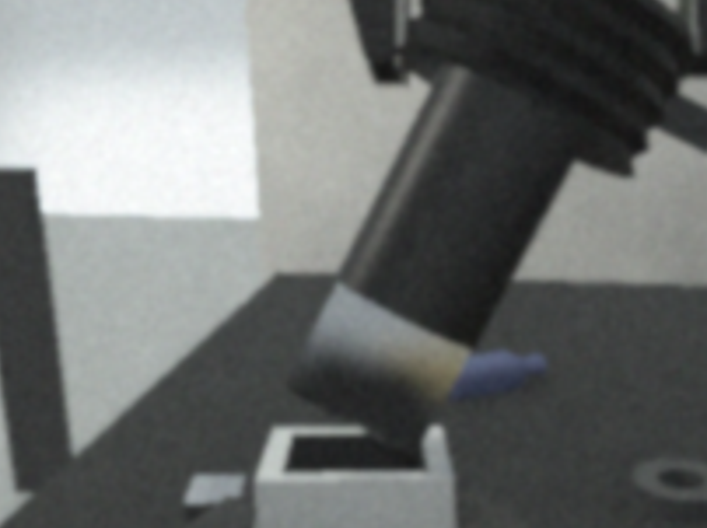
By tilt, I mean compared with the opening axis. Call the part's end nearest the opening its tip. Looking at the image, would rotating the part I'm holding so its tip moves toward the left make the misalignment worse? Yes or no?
Yes

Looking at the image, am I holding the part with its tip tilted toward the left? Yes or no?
Yes
